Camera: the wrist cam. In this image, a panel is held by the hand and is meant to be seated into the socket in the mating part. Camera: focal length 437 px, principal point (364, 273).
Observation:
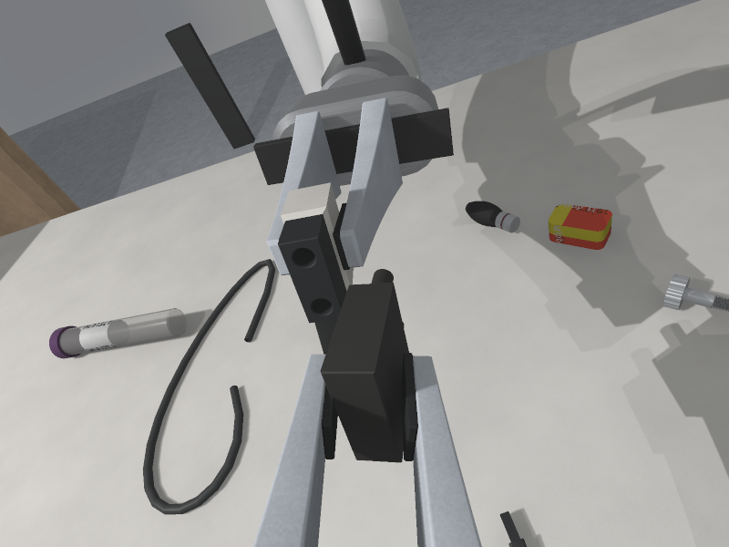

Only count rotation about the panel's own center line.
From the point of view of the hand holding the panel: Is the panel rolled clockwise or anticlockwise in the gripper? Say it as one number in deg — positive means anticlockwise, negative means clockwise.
13
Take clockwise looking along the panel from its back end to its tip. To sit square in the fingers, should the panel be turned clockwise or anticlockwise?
Clockwise
